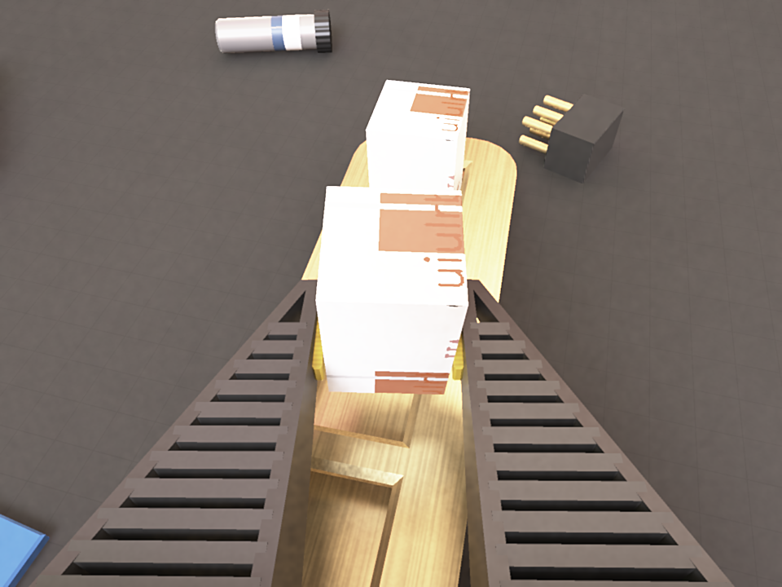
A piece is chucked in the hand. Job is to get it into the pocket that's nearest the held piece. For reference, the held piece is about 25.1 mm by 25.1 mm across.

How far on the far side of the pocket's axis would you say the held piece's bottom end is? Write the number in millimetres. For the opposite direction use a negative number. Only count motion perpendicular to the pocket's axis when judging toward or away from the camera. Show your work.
Leading end at (387, 342), pocket at (361, 379)
Gap along the axis ≈ 13.7 mm
Pushed straight in, it lands at (389, 374)
Its miss has a component of 3.0 px away from the camera
Scale that way ≈ 3.49 px/mm
Offset = 3.0 / 3.49 = 0.9 mm
Final answer: +0.9

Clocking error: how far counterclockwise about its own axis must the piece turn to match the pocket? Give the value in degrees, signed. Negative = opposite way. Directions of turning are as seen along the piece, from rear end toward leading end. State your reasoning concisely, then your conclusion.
Across its leading end, its midline runs from (332, 340) to (442, 343)
Matched to the pocket, that would run from (334, 330) to (441, 353)
So it's rolled about 12° counterclockwise
Final answer: -12

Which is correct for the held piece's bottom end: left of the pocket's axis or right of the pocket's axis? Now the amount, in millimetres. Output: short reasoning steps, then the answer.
Leading end at (387, 342), pocket at (361, 379)
Gap along the axis ≈ 13.7 mm
Pushed straight in, it lands at (389, 374)
Its miss has a component of 28.5 px right
Scale that way ≈ 4.07 px/mm
Offset = 28.5 / 4.07 = 7.0 mm
Final answer: 7.0 mm right

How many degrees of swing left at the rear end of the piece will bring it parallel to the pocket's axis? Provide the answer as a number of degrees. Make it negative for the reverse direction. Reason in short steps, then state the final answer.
Leading end at (387, 342)
30 mm back along its center line: (391, 267)
If it were straight, that would be at (383, 251)
The difference has a component of 6.6 px right
At about 5.29 px/mm, that's 6.6 / 5.29 = 1.2 mm
Its rear end leans asin(1.2 / 30) = 2° that way, so its leading end points left
Final answer: +2

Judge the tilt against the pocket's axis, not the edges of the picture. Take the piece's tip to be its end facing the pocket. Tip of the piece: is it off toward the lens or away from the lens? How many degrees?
Away from the lens, 7°

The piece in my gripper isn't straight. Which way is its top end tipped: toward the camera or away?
Toward the camera.

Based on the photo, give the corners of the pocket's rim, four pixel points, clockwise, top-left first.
(324, 327), (424, 344), (402, 438), (292, 417)

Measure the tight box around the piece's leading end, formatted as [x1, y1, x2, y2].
[328, 294, 444, 395]

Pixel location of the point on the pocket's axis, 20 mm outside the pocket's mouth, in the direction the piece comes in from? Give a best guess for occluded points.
(355, 331)

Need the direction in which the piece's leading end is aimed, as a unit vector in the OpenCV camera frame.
[-0.03, 0.53, 0.84]

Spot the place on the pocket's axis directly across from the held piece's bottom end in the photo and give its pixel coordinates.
(357, 347)

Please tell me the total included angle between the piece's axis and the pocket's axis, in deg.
8
